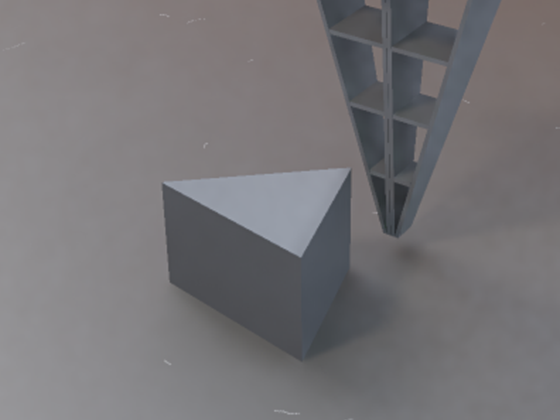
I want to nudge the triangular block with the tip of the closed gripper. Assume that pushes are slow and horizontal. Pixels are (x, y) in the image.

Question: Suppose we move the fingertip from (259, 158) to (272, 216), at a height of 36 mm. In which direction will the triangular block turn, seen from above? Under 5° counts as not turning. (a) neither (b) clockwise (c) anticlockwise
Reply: a

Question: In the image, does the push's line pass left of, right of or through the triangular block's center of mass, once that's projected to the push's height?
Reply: Through it

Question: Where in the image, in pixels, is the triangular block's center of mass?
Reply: (272, 252)

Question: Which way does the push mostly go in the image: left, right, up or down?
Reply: down
